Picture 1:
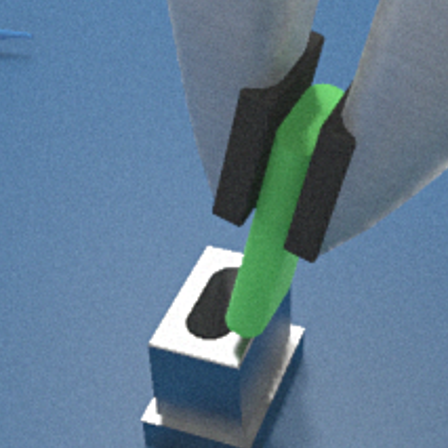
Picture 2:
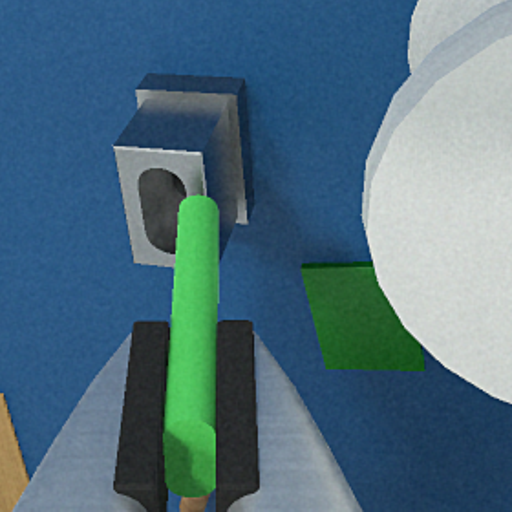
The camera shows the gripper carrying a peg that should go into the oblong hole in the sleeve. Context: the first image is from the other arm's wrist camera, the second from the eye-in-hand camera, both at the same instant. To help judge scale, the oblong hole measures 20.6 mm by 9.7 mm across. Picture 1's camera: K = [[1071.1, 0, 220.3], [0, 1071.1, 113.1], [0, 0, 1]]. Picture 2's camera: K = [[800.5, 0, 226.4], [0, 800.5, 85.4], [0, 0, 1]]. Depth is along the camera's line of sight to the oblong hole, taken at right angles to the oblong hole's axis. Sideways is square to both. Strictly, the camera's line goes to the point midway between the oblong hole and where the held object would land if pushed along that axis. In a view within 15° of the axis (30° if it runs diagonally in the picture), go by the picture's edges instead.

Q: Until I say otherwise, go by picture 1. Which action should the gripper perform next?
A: Swing the peg's back end 12 degrees to the left and 10 degrees further from the camera, pivoting on its tip. Turn it 5 degrees anticlockwise, as seen from its back end. Move the peg 7 mm to the left and 4 mm further from the camera. Then guide it straight in.
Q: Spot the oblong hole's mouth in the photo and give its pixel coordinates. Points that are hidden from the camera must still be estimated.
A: [221, 301]
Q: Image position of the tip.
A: [258, 300]
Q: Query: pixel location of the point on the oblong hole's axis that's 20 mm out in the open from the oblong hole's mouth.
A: [216, 218]
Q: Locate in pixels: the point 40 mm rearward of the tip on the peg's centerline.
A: [305, 145]
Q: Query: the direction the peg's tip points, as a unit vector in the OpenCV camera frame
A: [-0.16, 0.72, 0.67]
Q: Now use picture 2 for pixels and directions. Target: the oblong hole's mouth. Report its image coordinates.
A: [165, 212]
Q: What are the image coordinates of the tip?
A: [199, 232]
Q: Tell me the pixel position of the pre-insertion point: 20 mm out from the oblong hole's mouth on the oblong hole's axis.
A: [128, 282]
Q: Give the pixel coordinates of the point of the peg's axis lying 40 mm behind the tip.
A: [191, 421]
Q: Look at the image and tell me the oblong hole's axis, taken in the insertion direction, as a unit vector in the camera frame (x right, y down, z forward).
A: [0.25, -0.47, 0.84]
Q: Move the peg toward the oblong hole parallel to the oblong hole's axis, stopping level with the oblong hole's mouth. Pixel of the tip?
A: [204, 220]
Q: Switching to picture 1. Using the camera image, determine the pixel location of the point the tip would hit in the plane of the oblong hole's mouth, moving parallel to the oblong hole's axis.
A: [259, 315]
